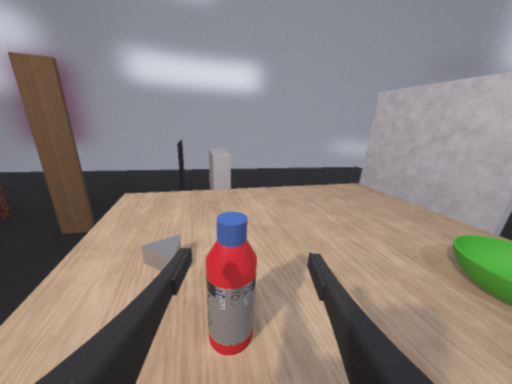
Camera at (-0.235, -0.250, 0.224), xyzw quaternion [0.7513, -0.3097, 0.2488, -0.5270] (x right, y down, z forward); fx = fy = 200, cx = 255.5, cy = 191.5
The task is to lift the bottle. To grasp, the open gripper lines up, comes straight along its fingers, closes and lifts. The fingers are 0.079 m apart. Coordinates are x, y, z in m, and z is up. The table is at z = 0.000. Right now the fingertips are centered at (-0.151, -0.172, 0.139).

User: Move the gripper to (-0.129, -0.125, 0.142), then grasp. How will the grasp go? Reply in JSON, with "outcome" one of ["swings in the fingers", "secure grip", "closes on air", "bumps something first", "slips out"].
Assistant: {"outcome": "secure grip"}
